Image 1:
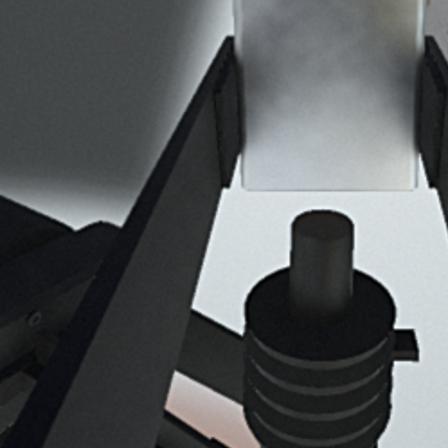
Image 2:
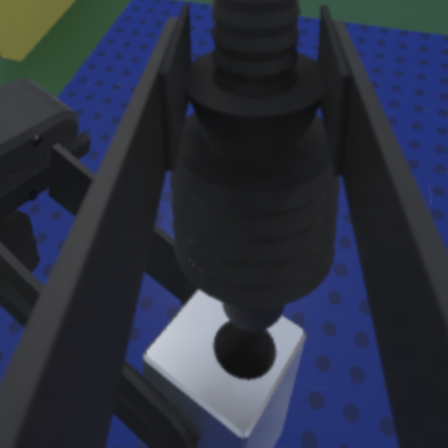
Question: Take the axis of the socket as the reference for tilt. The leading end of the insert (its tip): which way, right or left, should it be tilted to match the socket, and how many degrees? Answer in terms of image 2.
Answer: Left, 7°
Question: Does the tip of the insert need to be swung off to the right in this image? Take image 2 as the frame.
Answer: No.
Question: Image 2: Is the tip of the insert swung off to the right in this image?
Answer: Yes.
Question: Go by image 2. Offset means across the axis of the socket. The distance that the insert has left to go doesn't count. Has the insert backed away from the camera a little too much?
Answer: No
